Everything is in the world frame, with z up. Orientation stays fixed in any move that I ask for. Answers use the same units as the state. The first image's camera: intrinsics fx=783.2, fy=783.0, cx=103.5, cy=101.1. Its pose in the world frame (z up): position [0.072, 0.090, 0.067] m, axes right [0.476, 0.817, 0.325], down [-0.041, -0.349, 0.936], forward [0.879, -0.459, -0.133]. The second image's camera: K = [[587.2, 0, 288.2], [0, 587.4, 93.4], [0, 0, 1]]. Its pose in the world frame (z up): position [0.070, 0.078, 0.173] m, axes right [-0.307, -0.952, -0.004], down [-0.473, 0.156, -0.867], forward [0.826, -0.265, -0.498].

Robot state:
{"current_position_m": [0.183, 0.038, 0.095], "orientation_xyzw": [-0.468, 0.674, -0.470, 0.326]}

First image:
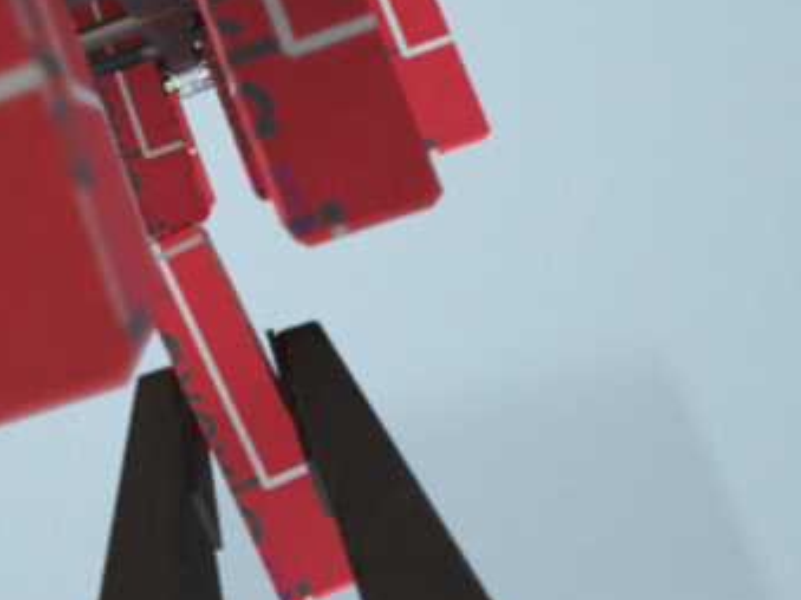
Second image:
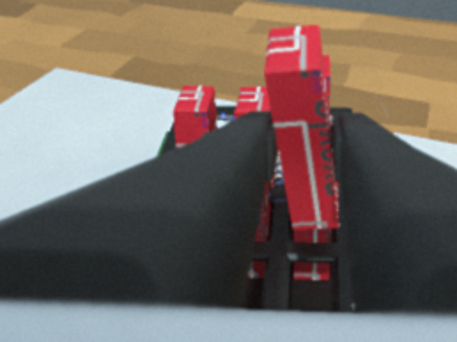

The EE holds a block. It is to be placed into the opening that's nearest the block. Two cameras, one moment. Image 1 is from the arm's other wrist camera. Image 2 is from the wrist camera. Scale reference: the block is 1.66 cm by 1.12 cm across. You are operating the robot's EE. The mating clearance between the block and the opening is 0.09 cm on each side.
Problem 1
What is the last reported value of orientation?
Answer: [-0.468, 0.674, -0.470, 0.326]

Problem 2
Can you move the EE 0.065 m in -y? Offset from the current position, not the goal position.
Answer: [0.000, -0.065, 0.000]
